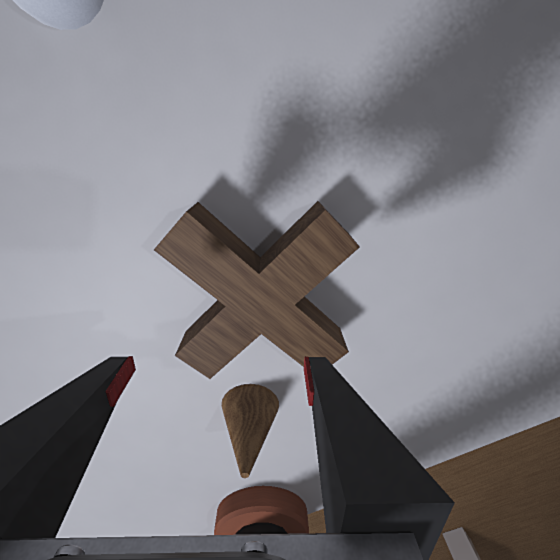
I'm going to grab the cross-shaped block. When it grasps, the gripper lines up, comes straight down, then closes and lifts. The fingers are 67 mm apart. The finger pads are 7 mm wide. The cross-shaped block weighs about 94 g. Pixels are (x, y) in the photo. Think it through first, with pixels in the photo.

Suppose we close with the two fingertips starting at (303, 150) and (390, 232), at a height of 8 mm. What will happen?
Way in: clear.
Between the pads: nothing. They close 10 mm to the side of it.
Answer: The fingers miss it, and close on air.
